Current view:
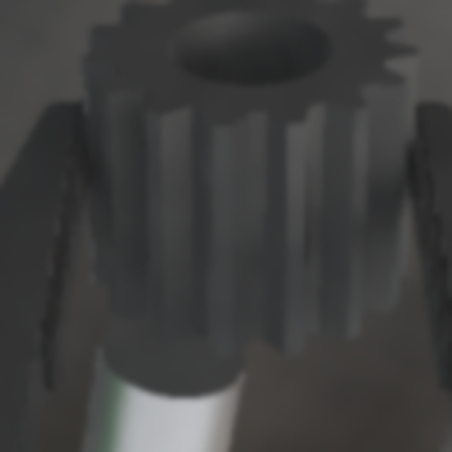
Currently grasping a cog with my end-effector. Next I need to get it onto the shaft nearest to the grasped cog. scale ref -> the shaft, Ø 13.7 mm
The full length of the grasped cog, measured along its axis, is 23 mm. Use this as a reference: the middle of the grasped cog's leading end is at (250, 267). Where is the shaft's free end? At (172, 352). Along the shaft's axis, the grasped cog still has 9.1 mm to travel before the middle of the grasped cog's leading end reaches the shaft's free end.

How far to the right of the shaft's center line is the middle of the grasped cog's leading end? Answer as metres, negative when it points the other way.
0.0055
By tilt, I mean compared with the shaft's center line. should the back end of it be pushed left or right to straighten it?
right
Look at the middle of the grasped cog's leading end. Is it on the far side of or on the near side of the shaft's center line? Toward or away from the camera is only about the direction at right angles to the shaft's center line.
far side
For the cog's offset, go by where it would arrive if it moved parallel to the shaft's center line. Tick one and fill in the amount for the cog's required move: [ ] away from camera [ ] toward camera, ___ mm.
Toward camera, 3.0 mm
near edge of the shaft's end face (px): (163, 397)
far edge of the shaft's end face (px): (182, 310)
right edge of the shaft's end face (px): (244, 366)
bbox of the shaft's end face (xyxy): [100, 308, 244, 399]
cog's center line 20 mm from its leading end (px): (250, 73)
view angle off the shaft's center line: 53 degrees
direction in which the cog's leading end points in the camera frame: [0.00, 0.87, 0.49]
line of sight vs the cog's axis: 57 degrees
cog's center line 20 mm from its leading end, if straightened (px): (288, 80)
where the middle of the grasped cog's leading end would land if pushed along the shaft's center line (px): (234, 344)
